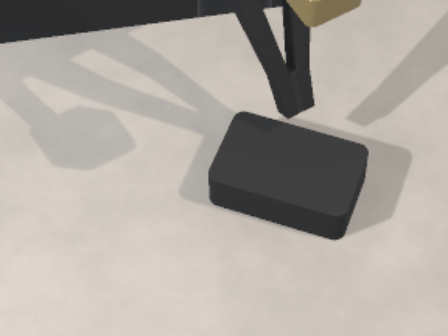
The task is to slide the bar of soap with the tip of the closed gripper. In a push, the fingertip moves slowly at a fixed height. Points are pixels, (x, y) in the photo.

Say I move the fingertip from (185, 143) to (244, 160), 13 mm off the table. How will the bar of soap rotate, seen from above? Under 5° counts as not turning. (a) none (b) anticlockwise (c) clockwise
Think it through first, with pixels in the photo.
In the photo, it goes mostly right.
The center of mass is at (288, 174).
The push's line passes through the center of mass.
Pushing right, through the center of mass, slides it with almost no turn.
Answer: a
